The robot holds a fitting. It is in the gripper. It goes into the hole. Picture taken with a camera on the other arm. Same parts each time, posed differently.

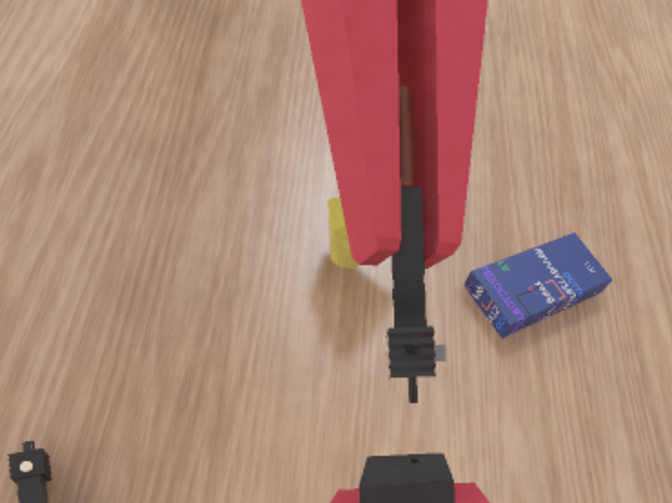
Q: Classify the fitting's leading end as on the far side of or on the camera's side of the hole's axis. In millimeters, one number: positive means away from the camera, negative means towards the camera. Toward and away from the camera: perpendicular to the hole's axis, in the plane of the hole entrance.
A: -0.1
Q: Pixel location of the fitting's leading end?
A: (413, 402)

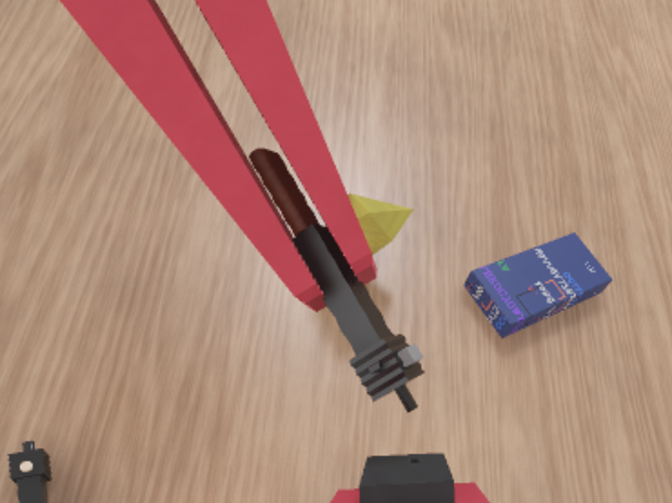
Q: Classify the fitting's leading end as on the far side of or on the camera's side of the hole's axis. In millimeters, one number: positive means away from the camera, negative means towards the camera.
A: 1.3
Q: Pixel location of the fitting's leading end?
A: (413, 409)

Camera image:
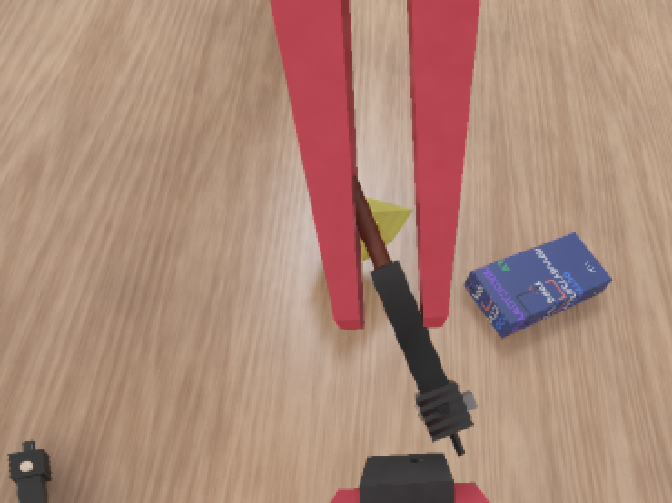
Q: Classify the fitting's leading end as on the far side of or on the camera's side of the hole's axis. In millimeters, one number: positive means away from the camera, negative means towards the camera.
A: 2.6
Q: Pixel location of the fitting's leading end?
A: (461, 453)
